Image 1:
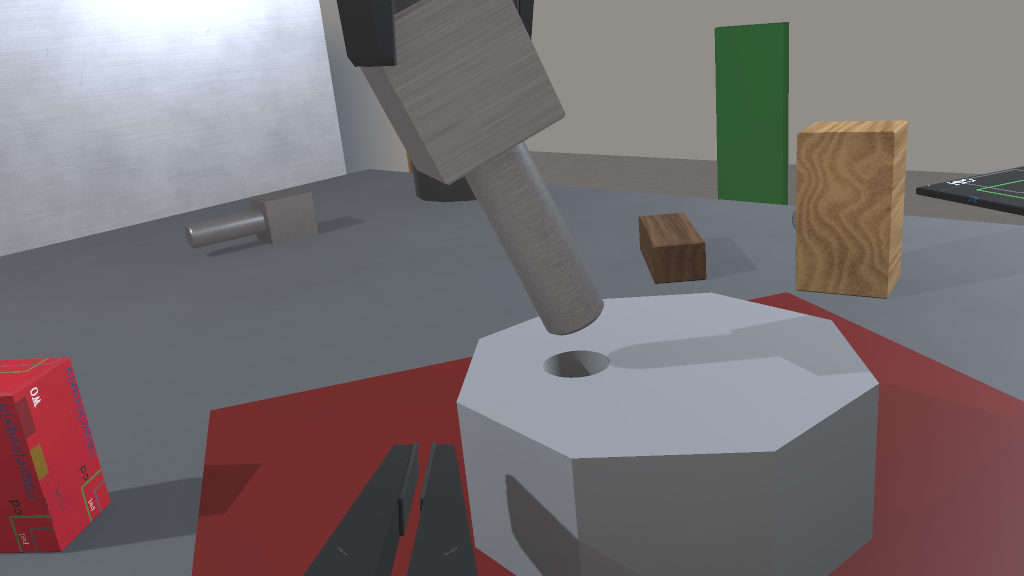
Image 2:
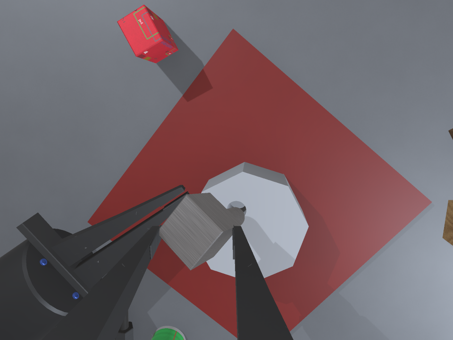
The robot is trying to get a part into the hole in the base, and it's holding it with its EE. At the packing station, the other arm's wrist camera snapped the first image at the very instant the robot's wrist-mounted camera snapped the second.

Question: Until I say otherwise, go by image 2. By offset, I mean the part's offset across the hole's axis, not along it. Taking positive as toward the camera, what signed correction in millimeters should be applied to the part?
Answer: +0.7 mm
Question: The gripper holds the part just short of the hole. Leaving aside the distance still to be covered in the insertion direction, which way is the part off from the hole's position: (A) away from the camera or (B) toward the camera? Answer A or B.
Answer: A
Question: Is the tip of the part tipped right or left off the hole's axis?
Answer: right
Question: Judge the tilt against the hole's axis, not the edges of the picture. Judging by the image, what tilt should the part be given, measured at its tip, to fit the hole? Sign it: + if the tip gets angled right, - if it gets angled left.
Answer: -17.6°
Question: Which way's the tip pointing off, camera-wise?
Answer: Away from the camera.
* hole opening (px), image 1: (576, 363)
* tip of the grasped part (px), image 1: (576, 318)
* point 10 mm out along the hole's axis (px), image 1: (572, 318)
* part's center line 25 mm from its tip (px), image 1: (522, 214)
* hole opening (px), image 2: (236, 210)
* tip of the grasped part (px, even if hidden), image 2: (235, 216)
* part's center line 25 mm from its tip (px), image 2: (222, 221)
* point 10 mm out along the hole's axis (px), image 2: (235, 215)
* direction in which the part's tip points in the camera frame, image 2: [0.35, 0.04, 0.94]
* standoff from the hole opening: 9.9 mm
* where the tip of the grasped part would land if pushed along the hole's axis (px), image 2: (236, 211)
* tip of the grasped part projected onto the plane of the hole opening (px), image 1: (580, 363)
